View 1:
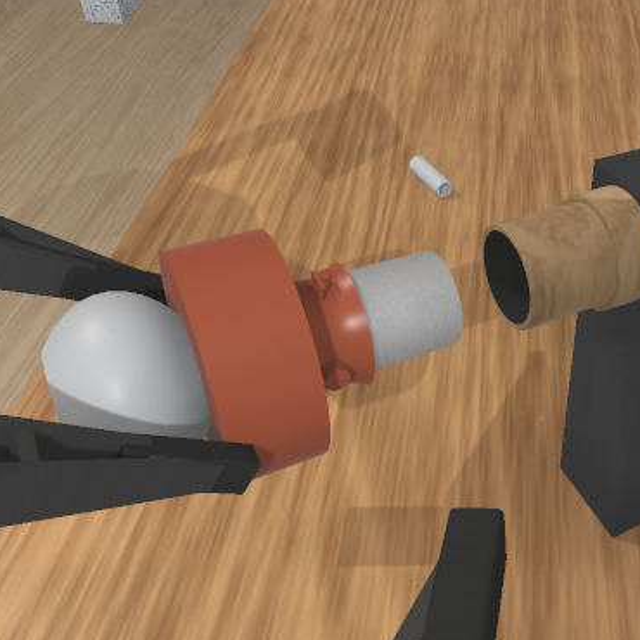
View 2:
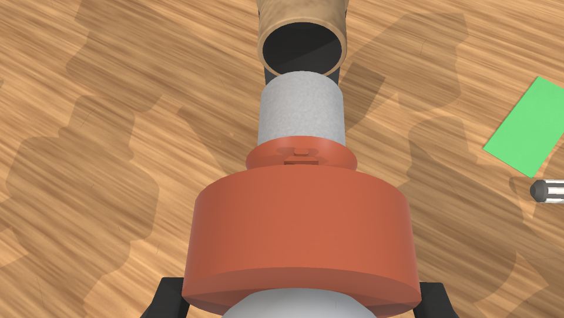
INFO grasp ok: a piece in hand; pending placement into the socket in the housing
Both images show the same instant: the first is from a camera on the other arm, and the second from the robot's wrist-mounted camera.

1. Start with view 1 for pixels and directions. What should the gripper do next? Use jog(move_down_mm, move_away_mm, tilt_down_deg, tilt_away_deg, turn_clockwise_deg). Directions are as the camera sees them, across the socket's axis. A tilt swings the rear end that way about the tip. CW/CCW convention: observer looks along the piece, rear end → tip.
jog(-0.1, 0.0, 0, 0, 0)
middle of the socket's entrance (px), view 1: (506,277)
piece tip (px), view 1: (442,296)
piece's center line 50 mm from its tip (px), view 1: (254,352)
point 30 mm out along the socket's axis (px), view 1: (405,307)
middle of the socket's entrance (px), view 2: (302,52)
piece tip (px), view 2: (301,97)
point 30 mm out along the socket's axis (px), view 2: (301,124)
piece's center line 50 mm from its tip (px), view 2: (300,247)
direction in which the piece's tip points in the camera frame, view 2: [0.03, -0.86, 0.51]
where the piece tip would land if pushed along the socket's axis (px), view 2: (302,52)
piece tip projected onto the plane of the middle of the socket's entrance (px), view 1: (506,277)
